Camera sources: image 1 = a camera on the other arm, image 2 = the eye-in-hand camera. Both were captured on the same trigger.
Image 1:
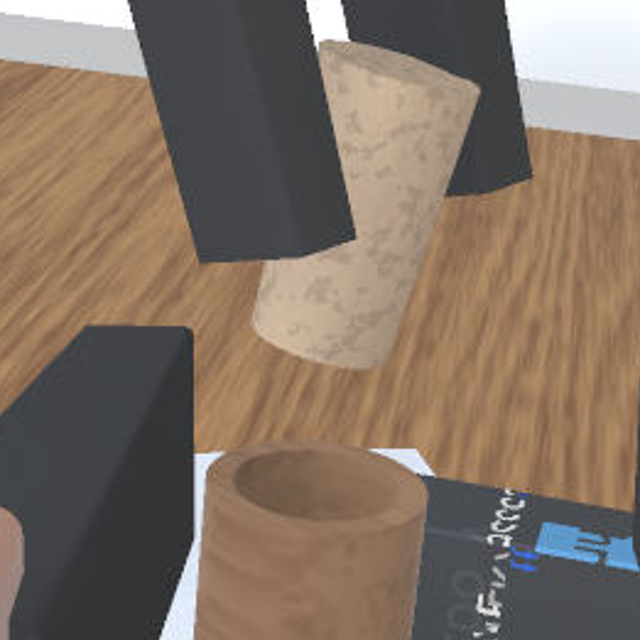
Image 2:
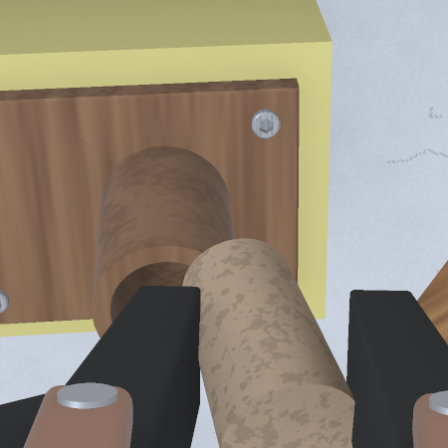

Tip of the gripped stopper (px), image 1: [319, 340]
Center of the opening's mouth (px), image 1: [317, 484]
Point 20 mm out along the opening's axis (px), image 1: [336, 287]
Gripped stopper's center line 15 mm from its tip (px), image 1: [360, 200]
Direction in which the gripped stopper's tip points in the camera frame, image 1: [-0.28, 0.91, 0.30]
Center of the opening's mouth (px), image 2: [167, 310]
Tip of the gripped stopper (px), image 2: [236, 283]
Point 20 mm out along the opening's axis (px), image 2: [169, 397]
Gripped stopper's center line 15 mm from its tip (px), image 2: [263, 358]
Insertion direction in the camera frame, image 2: [-0.08, -0.55, 0.83]
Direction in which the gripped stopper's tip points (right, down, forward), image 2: [-0.24, -0.62, 0.75]
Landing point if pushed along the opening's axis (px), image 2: [231, 246]
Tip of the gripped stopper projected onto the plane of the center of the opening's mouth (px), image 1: [311, 428]

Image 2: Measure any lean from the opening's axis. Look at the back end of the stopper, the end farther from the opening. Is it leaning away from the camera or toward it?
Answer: Away

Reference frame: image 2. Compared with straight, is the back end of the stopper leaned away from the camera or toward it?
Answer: Away from the camera

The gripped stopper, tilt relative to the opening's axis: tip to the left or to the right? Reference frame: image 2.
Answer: Left

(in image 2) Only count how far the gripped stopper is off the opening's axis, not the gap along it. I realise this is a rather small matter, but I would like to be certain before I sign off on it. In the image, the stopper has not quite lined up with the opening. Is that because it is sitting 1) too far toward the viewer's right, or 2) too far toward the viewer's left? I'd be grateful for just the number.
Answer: 1

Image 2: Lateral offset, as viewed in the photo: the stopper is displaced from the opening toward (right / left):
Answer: Right

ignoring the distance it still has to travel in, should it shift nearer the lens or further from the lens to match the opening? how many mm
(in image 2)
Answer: further from the lens, 9.9 mm
